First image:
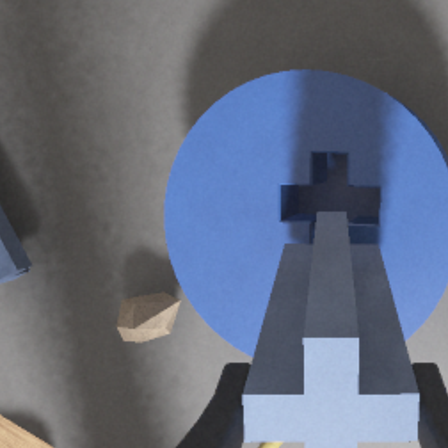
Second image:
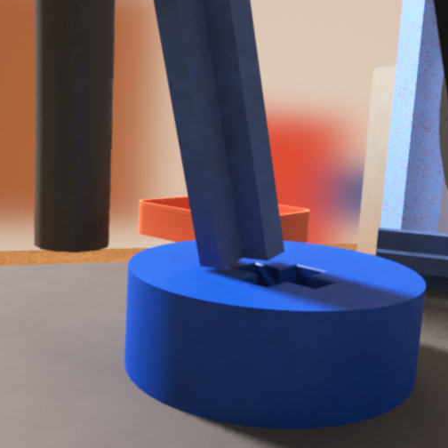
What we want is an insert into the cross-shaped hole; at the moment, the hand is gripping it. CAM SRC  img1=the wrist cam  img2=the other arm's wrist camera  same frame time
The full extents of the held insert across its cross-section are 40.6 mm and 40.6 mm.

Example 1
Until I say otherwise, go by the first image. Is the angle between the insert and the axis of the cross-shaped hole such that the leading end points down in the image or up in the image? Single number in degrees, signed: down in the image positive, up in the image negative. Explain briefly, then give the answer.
Leading end at [331, 257]
50 mm back along its center line: [331, 295]
If it were straight, that would be at [302, 281]
The difference has a component of 13.6 px down in the image
At about 2.71 px/mm, that's 13.6 / 2.71 = 5.0 mm
Its back end leans asin(5.0 / 50) = 6° that way, so its leading end points up in the image
=> -6

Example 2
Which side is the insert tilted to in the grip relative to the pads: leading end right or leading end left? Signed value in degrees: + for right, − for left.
0

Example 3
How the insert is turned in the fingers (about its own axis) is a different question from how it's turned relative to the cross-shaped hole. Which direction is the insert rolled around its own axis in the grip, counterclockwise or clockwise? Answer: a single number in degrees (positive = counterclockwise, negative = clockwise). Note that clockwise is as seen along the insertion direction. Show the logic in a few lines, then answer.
Across its leading end, its midline runs from [284, 257] to [378, 258]
Square in the fingers, that would run from [284, 257] to [378, 258]
So it's rolled about 0°
=> 0

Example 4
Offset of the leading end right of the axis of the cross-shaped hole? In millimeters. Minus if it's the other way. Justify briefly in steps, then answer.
Leading end at [331, 257], cross-shaped hole at [328, 204]
Gap along the axis ≈ 6.4 mm
Pushed straight in, it lands at [334, 255]
Its miss has a component of 5.5 px right
Scale that way ≈ 2.23 px/mm
Offset = 5.5 / 2.23 = 2.5 mm
=> 2.5

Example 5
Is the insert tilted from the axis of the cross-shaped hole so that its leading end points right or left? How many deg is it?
12 degrees left

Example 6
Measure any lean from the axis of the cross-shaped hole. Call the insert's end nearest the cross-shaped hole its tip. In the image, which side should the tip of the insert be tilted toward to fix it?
Right

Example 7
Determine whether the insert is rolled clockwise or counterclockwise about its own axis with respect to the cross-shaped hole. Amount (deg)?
0 degrees

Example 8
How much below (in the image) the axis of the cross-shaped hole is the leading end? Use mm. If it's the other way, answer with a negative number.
22.3

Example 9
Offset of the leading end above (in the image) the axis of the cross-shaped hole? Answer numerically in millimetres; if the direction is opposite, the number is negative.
-22.3
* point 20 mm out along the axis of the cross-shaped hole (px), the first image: [318, 209]
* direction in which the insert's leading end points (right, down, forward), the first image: [-0.02, -0.31, 0.95]
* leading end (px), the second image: [240, 252]
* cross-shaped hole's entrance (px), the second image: [283, 274]
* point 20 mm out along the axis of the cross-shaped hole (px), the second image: [286, 229]
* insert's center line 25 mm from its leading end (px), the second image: [232, 198]
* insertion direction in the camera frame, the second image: [-0.07, 0.99, 0.15]
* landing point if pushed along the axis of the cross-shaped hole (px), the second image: [240, 265]

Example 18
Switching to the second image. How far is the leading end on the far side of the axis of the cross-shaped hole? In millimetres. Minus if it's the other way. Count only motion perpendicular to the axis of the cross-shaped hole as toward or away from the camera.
11.4

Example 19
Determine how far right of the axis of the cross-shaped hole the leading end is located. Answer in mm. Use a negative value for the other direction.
-19.4
